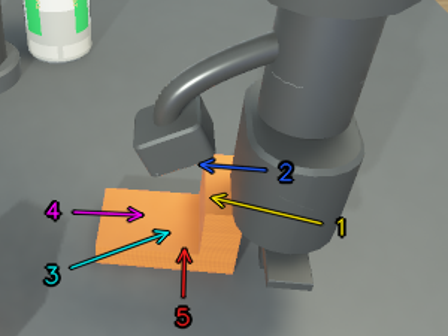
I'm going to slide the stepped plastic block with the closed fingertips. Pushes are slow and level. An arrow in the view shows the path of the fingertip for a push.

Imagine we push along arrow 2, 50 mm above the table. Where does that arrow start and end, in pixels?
From [265, 170] to [200, 164]

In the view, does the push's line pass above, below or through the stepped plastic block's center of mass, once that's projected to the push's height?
Above it

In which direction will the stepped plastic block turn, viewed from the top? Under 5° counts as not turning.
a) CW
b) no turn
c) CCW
c
